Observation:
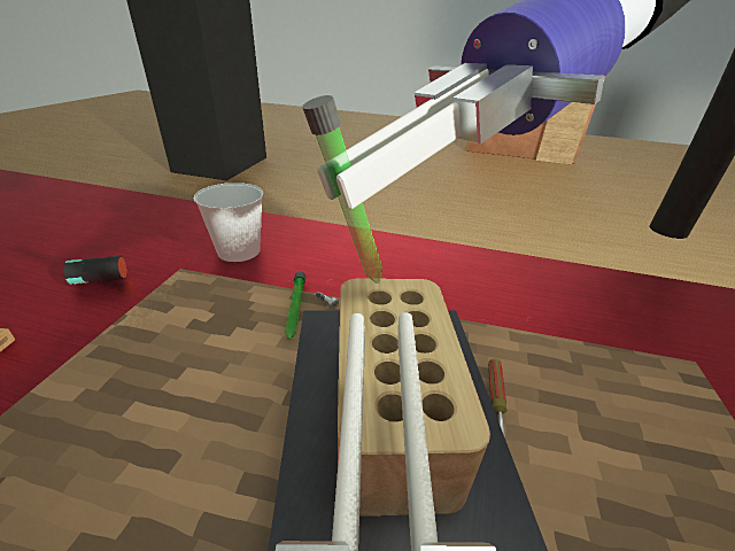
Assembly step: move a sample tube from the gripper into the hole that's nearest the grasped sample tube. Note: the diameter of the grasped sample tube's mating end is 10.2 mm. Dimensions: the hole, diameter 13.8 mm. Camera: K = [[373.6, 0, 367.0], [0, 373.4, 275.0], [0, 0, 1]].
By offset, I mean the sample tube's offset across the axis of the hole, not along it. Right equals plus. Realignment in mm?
2 mm
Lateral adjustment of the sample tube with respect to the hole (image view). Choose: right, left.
Right
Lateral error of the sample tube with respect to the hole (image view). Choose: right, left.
Left
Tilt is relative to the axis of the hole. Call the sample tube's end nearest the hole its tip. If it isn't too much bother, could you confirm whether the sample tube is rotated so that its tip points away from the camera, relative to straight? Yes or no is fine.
Yes
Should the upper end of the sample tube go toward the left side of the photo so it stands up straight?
No
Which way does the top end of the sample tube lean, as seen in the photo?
Left
